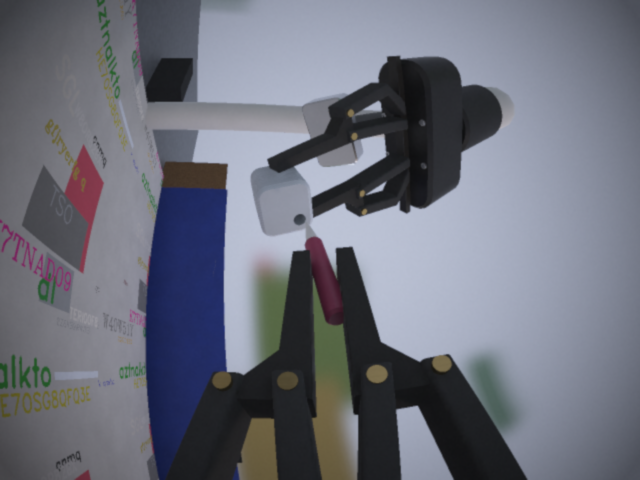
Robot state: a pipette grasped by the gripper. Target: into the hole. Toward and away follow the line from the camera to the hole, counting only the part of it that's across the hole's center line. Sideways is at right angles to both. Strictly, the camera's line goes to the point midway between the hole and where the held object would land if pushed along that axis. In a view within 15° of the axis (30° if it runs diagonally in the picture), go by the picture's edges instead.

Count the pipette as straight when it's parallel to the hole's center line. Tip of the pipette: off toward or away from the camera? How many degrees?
Away, 4°
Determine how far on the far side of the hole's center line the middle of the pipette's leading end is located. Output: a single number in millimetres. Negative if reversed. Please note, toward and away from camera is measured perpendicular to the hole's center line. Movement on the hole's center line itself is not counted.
-5.8
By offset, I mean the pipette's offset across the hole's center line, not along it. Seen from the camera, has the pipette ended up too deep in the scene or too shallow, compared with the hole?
Too shallow
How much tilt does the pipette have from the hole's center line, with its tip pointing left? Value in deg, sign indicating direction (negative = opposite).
-6
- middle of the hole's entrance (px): [299, 219]
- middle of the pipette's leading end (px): [306, 223]
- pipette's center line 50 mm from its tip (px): [329, 291]
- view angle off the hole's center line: 31 deg
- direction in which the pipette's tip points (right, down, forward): [-0.19, -0.50, 0.85]
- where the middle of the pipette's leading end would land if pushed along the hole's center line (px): [298, 209]
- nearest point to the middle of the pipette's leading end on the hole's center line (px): [307, 234]
